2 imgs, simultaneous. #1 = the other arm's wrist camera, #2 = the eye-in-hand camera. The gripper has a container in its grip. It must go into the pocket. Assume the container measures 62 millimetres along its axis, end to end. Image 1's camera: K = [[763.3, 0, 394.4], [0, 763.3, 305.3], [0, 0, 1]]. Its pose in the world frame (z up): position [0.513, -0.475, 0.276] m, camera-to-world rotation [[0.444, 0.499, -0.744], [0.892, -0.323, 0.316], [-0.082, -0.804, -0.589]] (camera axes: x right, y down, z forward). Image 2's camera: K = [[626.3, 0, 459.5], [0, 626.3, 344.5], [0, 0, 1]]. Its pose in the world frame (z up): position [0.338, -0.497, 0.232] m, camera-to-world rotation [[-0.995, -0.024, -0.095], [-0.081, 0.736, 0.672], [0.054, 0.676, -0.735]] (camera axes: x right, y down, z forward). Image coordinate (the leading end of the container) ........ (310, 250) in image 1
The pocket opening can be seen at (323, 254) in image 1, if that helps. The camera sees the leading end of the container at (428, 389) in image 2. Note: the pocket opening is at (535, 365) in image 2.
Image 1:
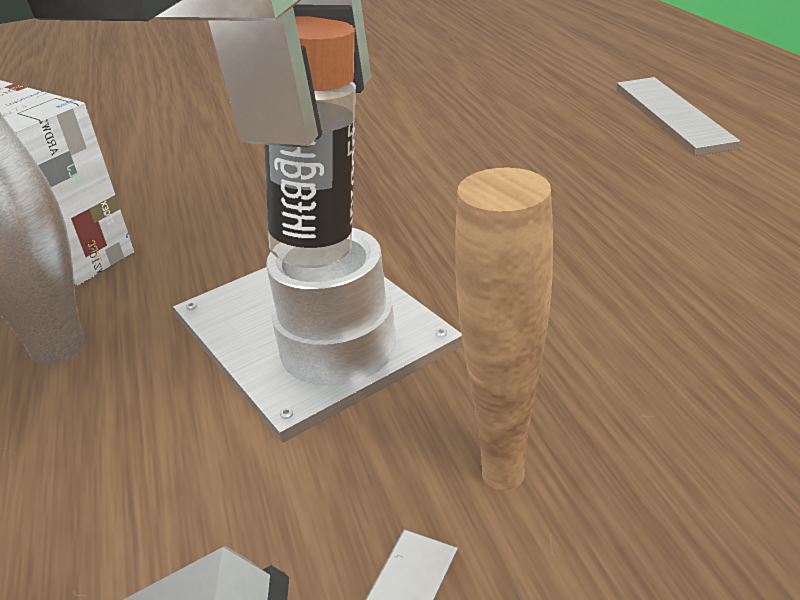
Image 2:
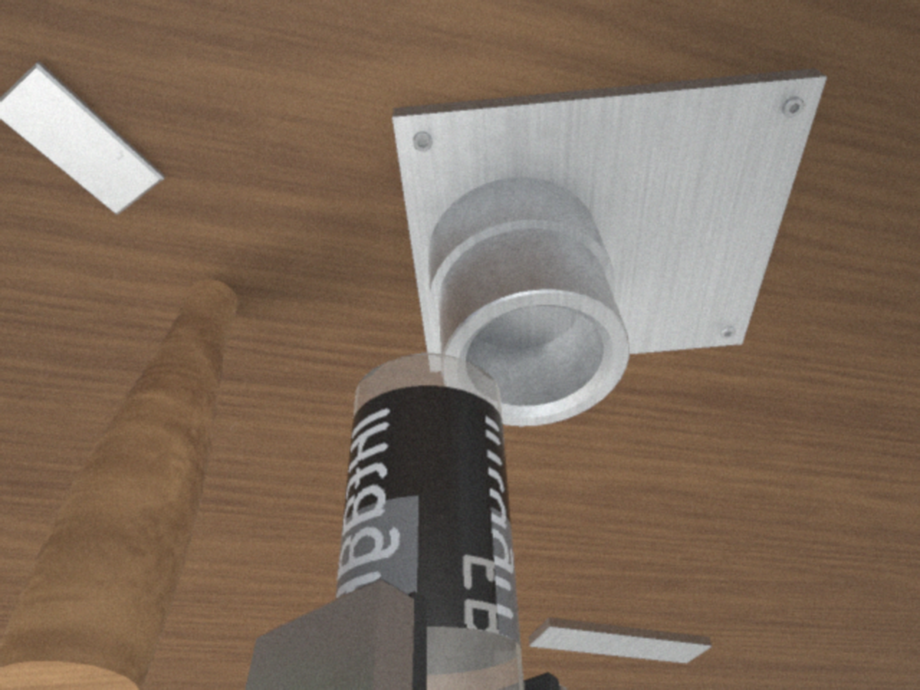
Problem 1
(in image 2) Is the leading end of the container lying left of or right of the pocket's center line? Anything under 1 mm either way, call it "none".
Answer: Left

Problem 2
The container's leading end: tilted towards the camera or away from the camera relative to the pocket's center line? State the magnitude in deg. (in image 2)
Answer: Towards, 7.9°

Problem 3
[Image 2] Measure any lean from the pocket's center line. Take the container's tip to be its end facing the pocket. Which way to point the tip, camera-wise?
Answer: Away from the camera.

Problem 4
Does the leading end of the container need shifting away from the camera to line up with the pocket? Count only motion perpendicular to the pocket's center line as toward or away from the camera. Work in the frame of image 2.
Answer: Yes

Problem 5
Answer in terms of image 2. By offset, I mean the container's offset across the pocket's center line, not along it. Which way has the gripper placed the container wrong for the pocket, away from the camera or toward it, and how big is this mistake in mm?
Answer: Toward the camera, 14.5 mm.

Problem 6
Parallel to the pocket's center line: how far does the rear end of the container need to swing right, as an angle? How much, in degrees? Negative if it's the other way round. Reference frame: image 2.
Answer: 2.5

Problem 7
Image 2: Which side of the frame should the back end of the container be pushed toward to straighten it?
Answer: Right
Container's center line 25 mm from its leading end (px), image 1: (309, 169)
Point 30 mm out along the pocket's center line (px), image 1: (309, 170)
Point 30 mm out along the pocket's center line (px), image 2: (562, 495)
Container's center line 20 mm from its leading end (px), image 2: (427, 504)
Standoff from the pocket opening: 16.8 mm
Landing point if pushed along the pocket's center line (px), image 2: (426, 322)
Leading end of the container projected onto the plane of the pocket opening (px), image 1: (318, 298)
